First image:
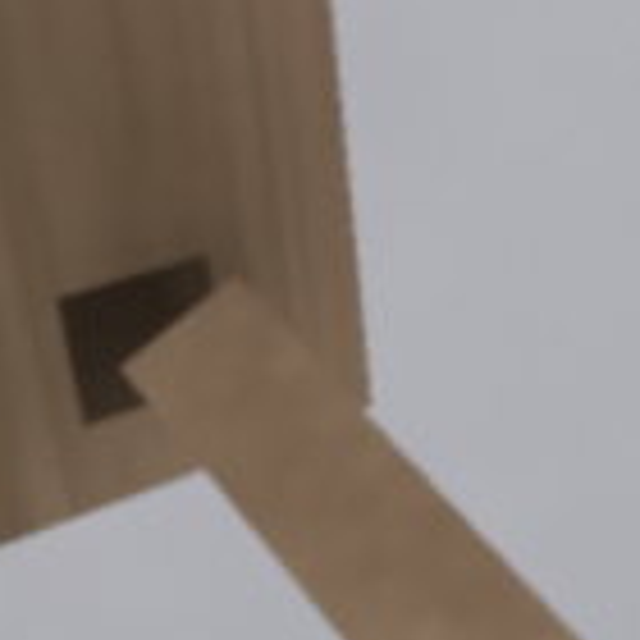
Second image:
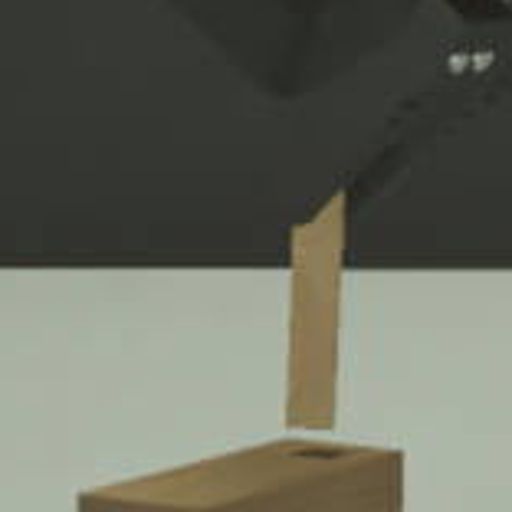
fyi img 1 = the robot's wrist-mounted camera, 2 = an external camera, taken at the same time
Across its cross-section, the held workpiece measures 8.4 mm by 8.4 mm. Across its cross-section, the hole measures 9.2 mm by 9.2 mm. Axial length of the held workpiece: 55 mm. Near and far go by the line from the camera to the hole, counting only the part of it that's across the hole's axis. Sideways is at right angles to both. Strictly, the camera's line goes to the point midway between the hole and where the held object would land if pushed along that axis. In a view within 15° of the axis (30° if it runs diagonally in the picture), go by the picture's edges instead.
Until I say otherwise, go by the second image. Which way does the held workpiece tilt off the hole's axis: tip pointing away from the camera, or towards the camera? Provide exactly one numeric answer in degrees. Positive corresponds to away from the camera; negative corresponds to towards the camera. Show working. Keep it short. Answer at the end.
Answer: If it were straight, the held workpiece would be seen about 80° from end-on
It's seen about 91° from end-on
Its back end leans 91 - 80 = 11° away from the camera, so its tip points towards the camera
So: -11
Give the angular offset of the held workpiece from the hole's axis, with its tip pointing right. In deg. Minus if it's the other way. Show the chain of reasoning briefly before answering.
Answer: Tip at (310, 428)
30 mm back along its center line: (316, 268)
If it were straight, that would be at (309, 269)
The difference has a component of 6.8 px right
At about 5.4 px/mm, that's 6.8 / 5.4 = 1.3 mm
Its back end leans asin(1.3 / 30) = 2° that way, so its tip points left
So: -2
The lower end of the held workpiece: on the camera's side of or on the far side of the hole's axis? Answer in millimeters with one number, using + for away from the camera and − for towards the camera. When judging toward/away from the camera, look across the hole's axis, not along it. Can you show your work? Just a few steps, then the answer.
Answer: The second image: tip at (310, 428), hole at (321, 453)
The first image: tip at (211, 357), hole at (145, 340)
Let g be the gap along the axis, d the offset away from the second image's camera, and s the offset to the right in the second image
s ≈ -2.0 mm
In the second image it looks 4.6 mm out along the axis: 0.98 g + 0.18 d = 4.6
In the first image it looks 3.3 mm out along the axis: 0.56 g + 0.82 d + 0.11 s = 3.3
Solving: g = 4.5 mm, d = 1.2 mm
So: 1.2
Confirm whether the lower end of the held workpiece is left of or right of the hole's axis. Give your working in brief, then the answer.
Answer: Tip at (310, 428), hole at (321, 453)
Gap along the axis ≈ 4.5 mm
Pushed straight in, it lands at (310, 452)
Its miss has a component of 11.0 px left
Scale that way ≈ 5.37 px/mm
Offset = 11.0 / 5.37 = 2.0 mm
So: Left
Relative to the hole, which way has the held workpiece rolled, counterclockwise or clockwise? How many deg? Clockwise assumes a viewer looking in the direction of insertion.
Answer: 26° counterclockwise
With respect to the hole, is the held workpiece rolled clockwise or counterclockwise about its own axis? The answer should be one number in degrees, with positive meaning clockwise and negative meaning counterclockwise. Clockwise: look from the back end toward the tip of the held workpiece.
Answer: -26
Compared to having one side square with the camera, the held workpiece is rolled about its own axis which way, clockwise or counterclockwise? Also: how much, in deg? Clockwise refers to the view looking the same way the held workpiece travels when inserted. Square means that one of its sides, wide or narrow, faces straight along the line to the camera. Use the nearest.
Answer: Can't tell exactly from this view: somewhere between 27° clockwise and 8° counterclockwise. A closer look or another angle would help.
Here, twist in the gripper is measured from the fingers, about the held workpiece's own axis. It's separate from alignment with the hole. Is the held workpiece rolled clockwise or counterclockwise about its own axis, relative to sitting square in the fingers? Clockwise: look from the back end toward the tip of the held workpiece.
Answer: Counterclockwise
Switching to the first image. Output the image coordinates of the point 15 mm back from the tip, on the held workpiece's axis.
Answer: (344, 509)
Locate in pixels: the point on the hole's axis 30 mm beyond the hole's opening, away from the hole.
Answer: (379, 603)
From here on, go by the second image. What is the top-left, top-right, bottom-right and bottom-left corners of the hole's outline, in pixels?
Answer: (286, 454), (313, 447), (355, 452), (328, 459)
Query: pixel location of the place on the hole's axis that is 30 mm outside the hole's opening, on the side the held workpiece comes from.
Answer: (321, 294)
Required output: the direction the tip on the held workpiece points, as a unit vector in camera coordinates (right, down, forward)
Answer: [-0.04, 1.00, -0.01]
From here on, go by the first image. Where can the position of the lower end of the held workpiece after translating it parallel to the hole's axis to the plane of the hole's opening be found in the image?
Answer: (182, 326)
